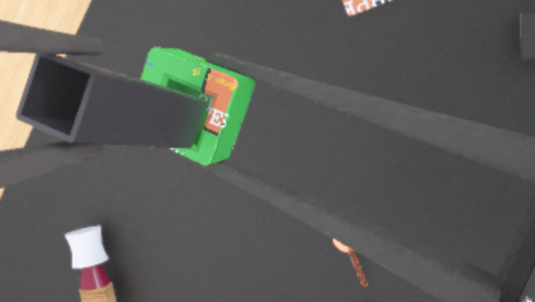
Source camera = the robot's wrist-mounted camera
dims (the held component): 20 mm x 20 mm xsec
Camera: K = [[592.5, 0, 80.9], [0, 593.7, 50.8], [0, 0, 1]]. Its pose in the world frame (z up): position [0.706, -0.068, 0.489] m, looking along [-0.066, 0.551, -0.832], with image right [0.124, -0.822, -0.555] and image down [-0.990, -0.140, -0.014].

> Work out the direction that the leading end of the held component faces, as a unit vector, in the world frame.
[-0.15, 0.05, -0.99]
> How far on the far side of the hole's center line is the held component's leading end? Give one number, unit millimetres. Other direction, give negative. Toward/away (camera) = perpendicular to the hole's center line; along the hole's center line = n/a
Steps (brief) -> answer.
Leading end at (176, 116), hole at (180, 112)
Gap along the axis ≈ 10.7 mm
Pushed straight in, it lands at (187, 115)
Its miss has a component of 6.7 px closer to the camera
Scale that way ≈ 2.21 px/mm
Offset = 6.7 / 2.21 = 3.0 mm
Final answer: -3.0
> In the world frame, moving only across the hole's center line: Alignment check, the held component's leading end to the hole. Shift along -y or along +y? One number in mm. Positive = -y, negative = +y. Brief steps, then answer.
Move down in the image ≈ -1.7 mm, along [-0.95, -0.31, 0.02]
Move farther from the camera ≈ 3.0 mm, along [-0.31, 0.95, -0.03]
y: -1.7 × -0.31 + 3.0 × 0.95 = 3.4 mm
Final answer: -3.4
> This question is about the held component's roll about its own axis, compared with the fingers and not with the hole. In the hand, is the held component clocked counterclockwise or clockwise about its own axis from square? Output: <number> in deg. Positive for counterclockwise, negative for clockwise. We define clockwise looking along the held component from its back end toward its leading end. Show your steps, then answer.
Across its leading end, its midline runs from (168, 140) to (184, 92)
Square in the fingers, that would run from (175, 142) to (177, 91)
So it's rolled about 17° clockwise
Final answer: -17
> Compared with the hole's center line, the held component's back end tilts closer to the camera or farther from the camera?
closer
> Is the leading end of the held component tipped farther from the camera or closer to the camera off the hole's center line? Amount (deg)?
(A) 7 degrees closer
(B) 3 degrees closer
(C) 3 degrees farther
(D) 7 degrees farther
D
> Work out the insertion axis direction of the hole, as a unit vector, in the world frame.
[-0.01, -0.03, -1.00]
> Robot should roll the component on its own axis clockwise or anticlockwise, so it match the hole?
clockwise
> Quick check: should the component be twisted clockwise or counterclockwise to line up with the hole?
clockwise
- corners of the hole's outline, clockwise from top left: (166, 78), (212, 97), (195, 146), (151, 125)
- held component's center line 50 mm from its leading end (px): (121, 107)
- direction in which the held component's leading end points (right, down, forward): [0.49, 0.16, 0.86]
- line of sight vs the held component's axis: 21 degrees
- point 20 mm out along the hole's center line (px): (157, 114)
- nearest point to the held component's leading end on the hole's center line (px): (168, 113)
